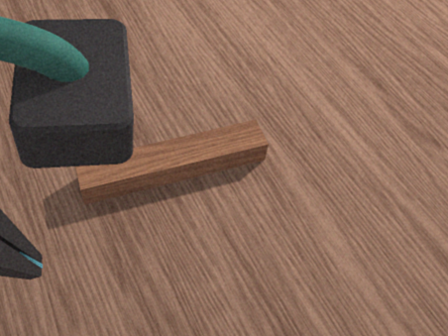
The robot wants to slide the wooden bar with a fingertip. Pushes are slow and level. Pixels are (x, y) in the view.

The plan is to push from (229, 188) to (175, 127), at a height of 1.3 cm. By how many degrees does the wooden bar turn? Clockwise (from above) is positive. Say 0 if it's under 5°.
-40
